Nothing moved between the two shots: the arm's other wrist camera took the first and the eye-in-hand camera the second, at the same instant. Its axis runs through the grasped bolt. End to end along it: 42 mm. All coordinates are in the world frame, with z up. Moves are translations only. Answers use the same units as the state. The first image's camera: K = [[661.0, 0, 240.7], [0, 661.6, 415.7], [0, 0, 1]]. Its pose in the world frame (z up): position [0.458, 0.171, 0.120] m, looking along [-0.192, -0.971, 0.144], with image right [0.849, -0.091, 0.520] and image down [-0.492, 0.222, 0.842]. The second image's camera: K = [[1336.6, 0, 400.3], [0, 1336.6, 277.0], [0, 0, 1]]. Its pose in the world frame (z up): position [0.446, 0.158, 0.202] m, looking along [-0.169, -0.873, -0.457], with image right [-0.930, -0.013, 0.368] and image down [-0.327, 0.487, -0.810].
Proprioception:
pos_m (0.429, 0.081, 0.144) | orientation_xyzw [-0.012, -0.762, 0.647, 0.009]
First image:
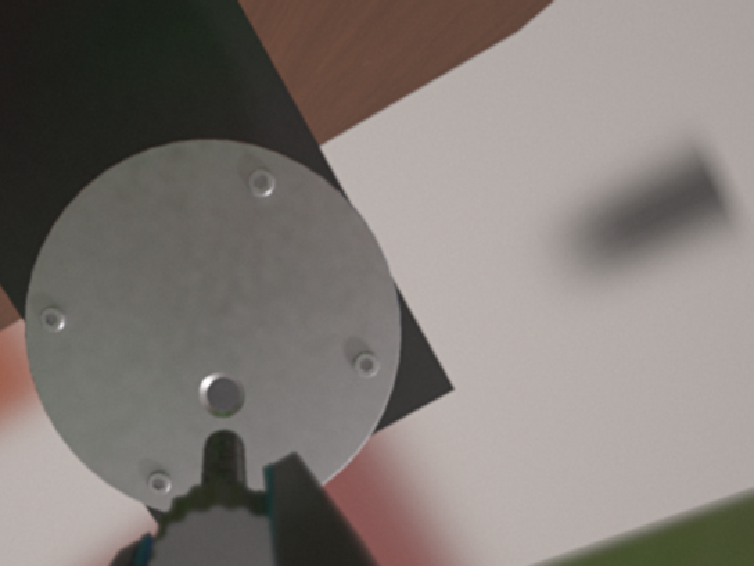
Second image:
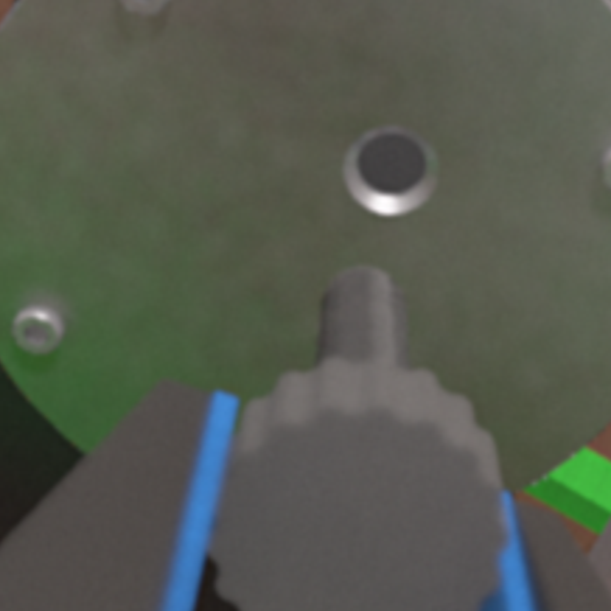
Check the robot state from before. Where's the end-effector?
(0.429, 0.081, 0.144)
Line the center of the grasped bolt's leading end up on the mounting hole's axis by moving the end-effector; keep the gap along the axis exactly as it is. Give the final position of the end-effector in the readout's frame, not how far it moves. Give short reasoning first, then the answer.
Now at (0.429, 0.081, 0.144)
Move by (-0.004, 0.000, -0.004)
x: 0.429 - 0.004 = 0.425
y: 0.081 + 0.000 = 0.081
z: 0.144 - 0.004 = 0.140
Answer: (0.425, 0.081, 0.140)
